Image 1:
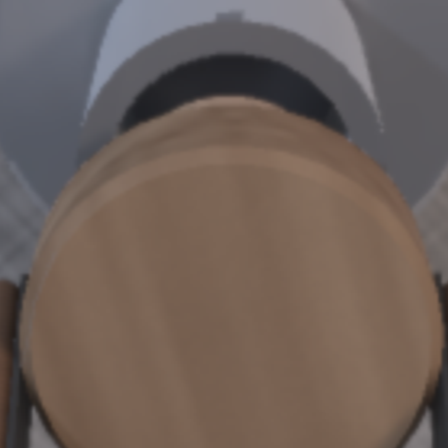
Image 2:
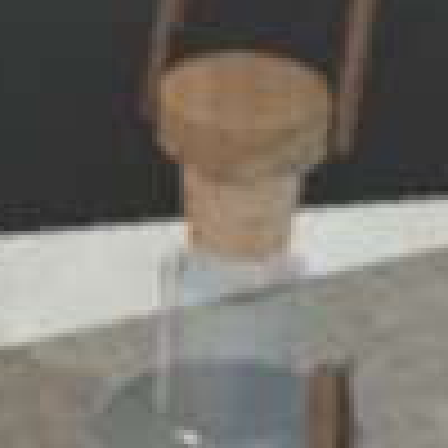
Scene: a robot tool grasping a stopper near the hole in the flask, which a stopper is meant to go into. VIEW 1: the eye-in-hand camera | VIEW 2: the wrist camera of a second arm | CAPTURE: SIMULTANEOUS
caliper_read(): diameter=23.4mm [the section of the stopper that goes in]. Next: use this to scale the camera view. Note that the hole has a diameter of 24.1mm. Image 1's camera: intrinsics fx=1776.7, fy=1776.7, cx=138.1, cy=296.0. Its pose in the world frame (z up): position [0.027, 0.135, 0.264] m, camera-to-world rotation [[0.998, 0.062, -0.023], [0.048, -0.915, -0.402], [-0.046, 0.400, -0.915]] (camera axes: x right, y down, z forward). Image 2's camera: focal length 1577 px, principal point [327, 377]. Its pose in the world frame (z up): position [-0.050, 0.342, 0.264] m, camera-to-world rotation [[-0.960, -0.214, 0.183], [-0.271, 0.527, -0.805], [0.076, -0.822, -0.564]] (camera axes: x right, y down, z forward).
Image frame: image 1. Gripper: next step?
It's lined up and straight, so push it straight in.
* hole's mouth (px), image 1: [231, 172]
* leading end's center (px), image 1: [228, 201]
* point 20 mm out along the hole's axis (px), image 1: [231, 248]
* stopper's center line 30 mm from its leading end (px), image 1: [229, 336]
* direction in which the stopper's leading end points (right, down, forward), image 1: [0.04, -0.40, 0.92]
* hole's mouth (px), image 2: [236, 271]
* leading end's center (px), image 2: [239, 236]
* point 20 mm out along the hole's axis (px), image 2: [240, 184]
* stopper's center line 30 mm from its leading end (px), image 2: [245, 100]
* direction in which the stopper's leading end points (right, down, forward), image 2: [-0.07, 0.82, 0.56]
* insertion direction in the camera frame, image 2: [-0.08, 0.82, 0.56]
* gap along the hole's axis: 8.2 mm
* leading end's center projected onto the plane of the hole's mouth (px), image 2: [237, 271]
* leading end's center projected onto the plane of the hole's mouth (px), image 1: [228, 172]

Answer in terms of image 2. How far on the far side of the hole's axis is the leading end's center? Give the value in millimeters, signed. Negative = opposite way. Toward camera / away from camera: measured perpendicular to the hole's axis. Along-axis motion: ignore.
0.0
